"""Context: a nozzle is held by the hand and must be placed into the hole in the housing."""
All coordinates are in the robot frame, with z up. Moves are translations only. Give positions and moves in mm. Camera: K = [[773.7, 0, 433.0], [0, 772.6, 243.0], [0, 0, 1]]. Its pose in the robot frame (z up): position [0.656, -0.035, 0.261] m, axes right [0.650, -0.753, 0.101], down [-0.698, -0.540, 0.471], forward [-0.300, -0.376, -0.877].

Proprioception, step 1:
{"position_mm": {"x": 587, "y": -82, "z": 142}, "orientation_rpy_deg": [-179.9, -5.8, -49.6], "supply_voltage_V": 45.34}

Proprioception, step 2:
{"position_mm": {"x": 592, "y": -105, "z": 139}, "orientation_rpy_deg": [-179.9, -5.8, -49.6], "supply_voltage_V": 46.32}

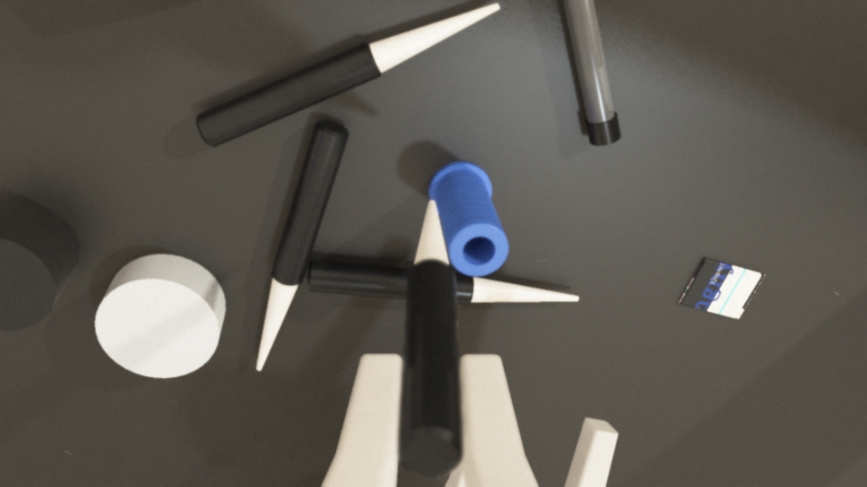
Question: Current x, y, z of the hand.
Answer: {"x": 592, "y": -105, "z": 139}
